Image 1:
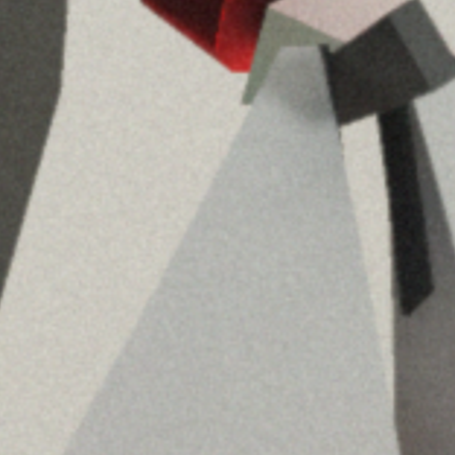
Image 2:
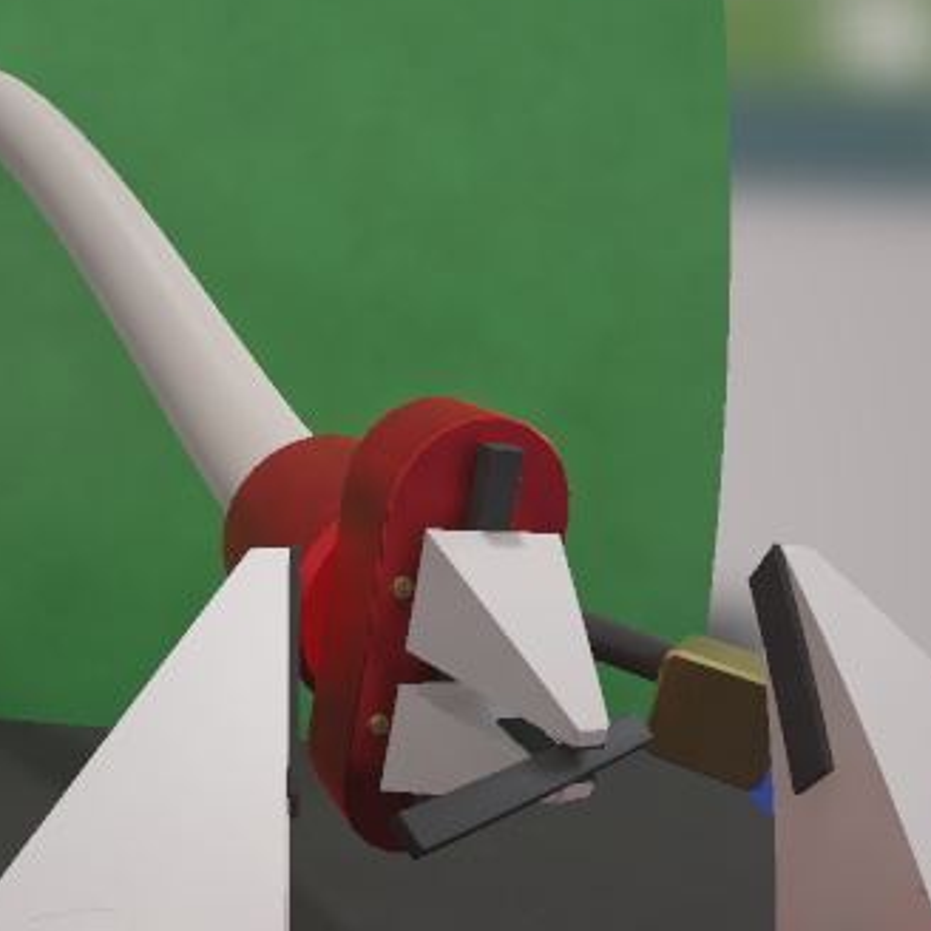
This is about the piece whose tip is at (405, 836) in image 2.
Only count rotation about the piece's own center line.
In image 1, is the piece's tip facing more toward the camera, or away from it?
Away
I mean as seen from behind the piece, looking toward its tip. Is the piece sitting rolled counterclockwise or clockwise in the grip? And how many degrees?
29 deg counterclockwise
